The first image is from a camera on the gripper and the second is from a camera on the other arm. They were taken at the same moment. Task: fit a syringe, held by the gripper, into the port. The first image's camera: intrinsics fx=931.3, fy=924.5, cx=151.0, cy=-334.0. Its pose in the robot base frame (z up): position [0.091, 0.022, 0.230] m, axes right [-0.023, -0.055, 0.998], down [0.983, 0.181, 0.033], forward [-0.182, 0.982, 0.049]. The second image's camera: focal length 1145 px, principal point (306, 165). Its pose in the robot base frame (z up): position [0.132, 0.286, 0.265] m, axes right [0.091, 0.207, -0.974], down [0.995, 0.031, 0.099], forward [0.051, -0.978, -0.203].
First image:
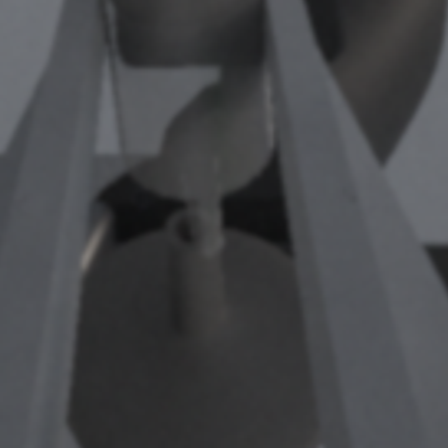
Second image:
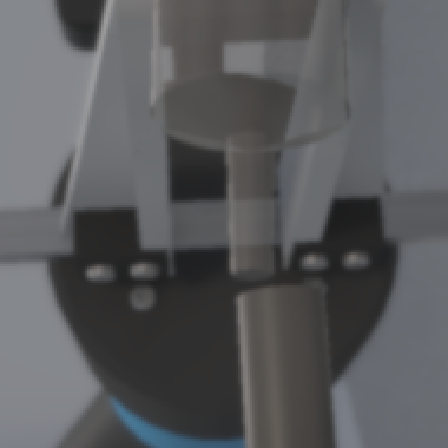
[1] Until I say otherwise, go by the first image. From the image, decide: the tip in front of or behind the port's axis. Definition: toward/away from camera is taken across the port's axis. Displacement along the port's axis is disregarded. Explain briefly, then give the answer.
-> The first image: tip at (207, 244), port at (192, 228)
The second image: tip at (251, 274), port at (280, 296)
Let g be the gap along the axis, d the offset away from the first image's camera, and s the offset to the right in the first image
s ≈ 2.1 mm
In the first image it looks -2.0 mm out along the axis: 0.73 g + 0.68 d - 0.01 s = -2.0
In the second image it looks 2.4 mm out along the axis: 0.97 g + 0.23 d + 0.02 s = 2.4
Solving: g = 4.2 mm, d = -7.4 mm
So: In front

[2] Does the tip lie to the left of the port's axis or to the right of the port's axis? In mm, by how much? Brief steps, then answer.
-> Tip at (207, 244), port at (192, 228)
Gap along the axis ≈ 4.1 mm
Pushed straight in, it lands at (208, 268)
Its miss has a component of 14.3 px to the right
Scale that way ≈ 6.67 px/mm
Offset = 14.3 / 6.67 = 2.1 mm
So: Right, 2.1 mm

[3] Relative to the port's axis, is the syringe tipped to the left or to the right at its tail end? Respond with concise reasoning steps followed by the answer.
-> Tip at (207, 244)
30 mm back along its center line: (188, 65)
If it were straight, that would be at (200, 61)
The difference has a component of 12.7 px to the left
At about 7.23 px/mm, that's 12.7 / 7.23 = 1.8 mm
Its tail end leans asin(1.8 / 30) = 3° that way, so its tip points to the right
So: Left
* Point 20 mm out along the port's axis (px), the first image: (188, 115)
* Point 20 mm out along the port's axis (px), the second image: (267, 104)
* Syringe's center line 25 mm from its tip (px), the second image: (250, 56)
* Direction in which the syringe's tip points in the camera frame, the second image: [0.02, 0.93, -0.36]
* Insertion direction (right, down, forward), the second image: [0.08, 0.94, -0.33]
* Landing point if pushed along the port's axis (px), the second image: (254, 314)
